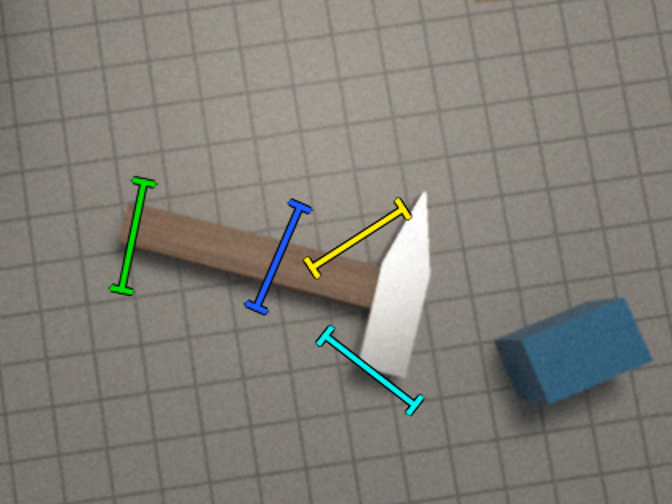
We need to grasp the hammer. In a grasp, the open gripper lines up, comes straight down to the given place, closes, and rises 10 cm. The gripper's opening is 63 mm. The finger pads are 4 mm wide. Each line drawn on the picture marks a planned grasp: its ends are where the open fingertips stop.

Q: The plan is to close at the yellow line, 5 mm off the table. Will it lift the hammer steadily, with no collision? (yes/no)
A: no
